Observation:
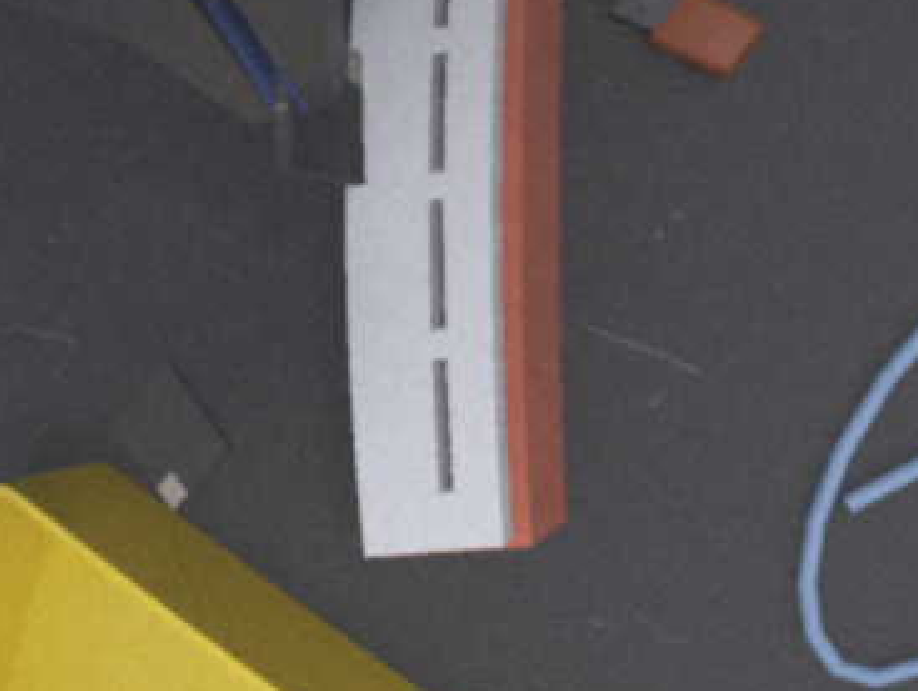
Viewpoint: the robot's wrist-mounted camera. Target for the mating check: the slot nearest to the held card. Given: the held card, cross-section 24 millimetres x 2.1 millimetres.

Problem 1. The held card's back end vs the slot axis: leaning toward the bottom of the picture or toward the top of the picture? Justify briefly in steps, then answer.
Leading end at (358, 119)
30 mm back along its center line: (286, 90)
If it were straight, that would be at (274, 67)
The difference has a component of 25.8 px toward the bottom of the picture
At about 6.34 px/mm, that's 25.8 / 6.34 = 4.1 mm
Its back end leans asin(4.1 / 30) = 8° that way, so its leading end points toward the top of the picture
=> down

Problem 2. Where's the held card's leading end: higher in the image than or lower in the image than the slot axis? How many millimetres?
lower, 5.1 mm

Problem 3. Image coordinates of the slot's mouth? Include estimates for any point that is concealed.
(435, 109)

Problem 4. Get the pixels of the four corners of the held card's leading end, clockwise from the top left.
(350, 55), (363, 52), (366, 184), (354, 187)

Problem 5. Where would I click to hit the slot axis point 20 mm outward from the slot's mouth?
(397, 76)

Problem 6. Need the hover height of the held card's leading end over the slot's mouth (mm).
16.4 mm

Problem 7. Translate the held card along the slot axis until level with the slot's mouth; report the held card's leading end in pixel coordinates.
(393, 141)
